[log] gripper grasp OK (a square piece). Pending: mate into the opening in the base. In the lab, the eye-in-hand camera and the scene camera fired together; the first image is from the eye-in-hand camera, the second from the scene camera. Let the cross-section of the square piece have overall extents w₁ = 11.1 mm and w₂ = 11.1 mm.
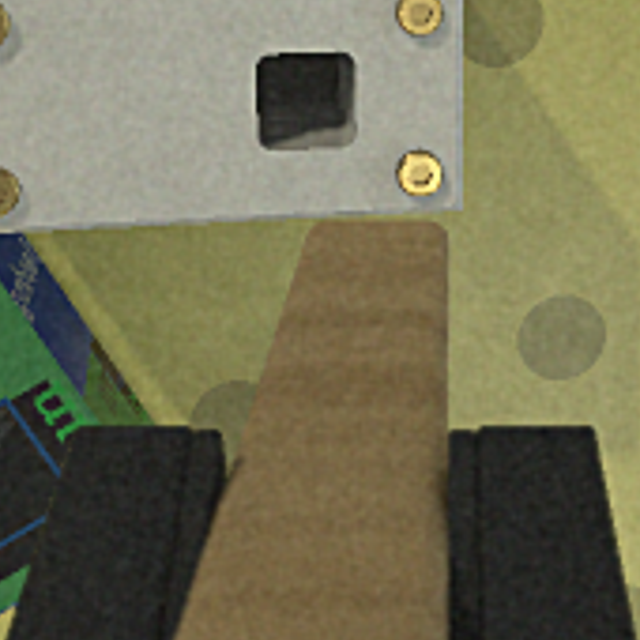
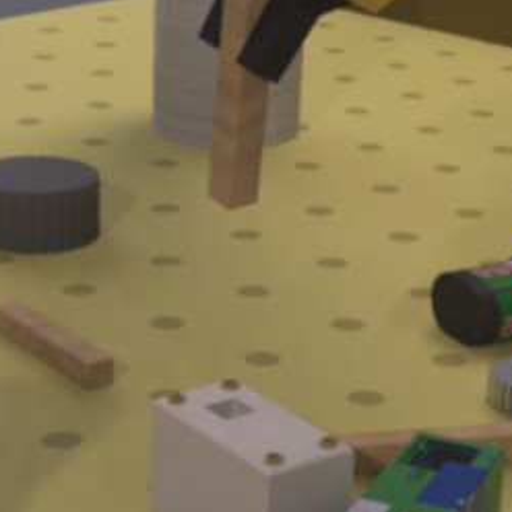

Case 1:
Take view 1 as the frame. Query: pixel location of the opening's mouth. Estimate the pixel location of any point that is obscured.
(306, 101)
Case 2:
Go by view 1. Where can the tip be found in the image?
(378, 287)
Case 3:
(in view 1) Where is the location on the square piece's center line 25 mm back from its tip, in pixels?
(360, 408)
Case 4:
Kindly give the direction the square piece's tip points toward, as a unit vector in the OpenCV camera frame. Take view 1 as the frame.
[0.00, -0.17, 0.98]
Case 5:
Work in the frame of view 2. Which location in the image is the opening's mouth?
(230, 408)
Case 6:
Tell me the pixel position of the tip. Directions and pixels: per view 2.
(232, 199)
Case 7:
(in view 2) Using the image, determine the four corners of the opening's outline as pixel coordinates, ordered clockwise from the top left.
(203, 406), (235, 397), (257, 411), (225, 420)
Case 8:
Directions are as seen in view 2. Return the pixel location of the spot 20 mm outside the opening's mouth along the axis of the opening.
(231, 347)
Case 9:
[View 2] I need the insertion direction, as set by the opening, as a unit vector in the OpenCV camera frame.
[-0.05, 0.92, 0.39]
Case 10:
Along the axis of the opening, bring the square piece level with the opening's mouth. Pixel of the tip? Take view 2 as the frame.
(227, 408)
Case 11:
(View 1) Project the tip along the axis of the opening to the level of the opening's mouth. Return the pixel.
(310, 94)
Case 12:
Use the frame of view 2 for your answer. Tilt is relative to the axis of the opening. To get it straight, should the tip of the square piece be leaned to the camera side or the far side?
Lean it 9° to the camera side.
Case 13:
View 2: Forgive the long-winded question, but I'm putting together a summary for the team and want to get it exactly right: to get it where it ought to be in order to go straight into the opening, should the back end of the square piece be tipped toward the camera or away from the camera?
Away
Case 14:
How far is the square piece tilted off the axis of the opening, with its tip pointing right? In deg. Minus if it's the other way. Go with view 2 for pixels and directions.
-3
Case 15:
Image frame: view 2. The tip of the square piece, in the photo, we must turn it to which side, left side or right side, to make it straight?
right
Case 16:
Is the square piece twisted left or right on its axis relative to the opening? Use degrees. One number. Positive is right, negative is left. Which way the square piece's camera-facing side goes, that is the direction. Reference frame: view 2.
0
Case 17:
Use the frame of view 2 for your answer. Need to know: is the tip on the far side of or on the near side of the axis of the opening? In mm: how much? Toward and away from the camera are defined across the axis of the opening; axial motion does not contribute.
0.1 mm to the near side
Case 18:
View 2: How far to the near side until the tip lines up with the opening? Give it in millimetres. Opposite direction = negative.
-0.1
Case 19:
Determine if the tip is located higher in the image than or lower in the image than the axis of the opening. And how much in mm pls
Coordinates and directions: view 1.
0.8 mm higher
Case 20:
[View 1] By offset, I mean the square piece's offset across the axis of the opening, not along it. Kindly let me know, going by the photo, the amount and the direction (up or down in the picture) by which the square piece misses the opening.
Up, 0.8 mm
